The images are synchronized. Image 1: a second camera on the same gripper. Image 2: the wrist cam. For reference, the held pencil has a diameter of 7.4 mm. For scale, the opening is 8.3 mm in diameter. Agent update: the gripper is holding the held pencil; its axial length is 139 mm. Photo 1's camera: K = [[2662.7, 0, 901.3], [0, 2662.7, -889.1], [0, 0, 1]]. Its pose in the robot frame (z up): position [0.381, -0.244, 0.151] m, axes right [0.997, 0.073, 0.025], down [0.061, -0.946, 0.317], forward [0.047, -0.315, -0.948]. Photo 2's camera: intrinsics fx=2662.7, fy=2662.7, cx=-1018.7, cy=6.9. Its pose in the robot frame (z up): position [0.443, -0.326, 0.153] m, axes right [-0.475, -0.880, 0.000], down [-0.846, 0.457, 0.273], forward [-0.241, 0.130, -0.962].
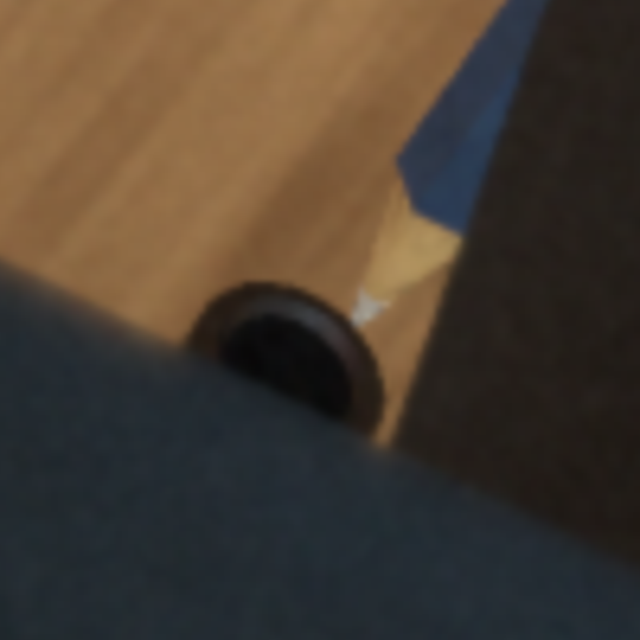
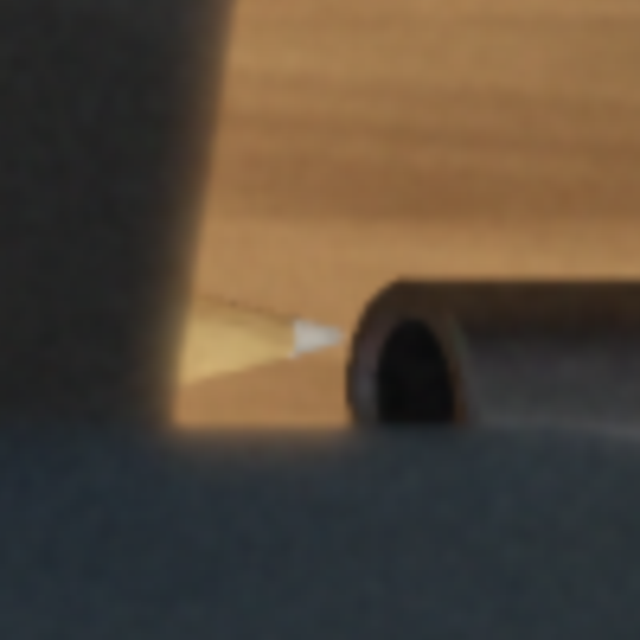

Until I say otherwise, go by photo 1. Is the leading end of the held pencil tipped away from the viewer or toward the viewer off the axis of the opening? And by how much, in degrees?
0°
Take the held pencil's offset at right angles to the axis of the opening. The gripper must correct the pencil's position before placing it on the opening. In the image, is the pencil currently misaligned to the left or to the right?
To the right
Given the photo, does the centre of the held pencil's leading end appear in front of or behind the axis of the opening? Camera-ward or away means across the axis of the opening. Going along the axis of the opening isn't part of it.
Behind
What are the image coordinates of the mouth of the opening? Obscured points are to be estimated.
(293, 367)
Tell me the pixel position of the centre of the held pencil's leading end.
(357, 320)
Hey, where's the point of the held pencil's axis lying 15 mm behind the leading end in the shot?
(484, 140)
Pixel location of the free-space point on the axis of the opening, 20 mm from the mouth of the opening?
(465, 122)
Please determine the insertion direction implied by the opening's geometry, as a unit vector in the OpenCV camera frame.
[-0.54, 0.80, 0.25]
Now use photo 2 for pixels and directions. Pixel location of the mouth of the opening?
(403, 400)
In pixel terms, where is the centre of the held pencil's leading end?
(338, 335)
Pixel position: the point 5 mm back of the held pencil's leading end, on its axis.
(243, 335)
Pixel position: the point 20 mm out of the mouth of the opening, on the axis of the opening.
(15, 400)
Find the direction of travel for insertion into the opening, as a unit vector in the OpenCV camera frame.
[1.00, 0.00, 0.00]
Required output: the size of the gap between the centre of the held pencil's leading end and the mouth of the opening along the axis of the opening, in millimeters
2.3 mm
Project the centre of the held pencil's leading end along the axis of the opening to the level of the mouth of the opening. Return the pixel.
(382, 335)
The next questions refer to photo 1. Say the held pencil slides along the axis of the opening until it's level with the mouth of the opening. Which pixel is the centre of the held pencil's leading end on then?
(338, 347)
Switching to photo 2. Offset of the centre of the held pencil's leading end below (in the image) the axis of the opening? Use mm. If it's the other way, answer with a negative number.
-3.3
